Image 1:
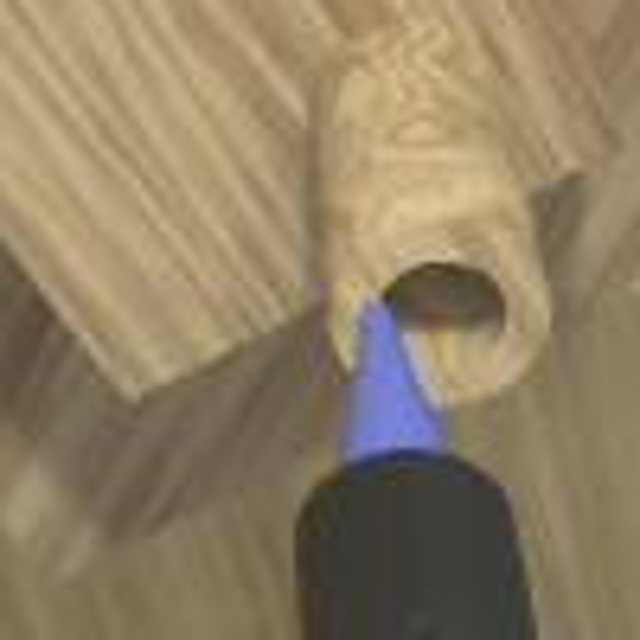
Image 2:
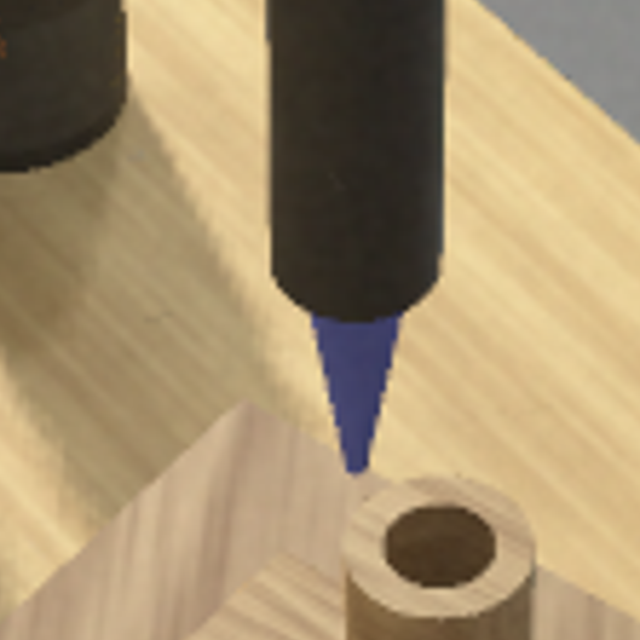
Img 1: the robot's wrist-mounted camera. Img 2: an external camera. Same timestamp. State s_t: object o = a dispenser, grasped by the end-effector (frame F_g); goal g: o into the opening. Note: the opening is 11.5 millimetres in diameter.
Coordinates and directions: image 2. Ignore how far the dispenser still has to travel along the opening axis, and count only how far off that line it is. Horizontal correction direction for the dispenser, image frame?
right
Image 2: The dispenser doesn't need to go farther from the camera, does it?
No, it doesn't.
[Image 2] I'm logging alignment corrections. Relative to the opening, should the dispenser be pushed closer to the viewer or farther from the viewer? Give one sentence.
It should be pushed closer to the viewer.
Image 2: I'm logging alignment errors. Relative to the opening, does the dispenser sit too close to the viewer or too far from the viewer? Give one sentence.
It sits too far from the viewer.
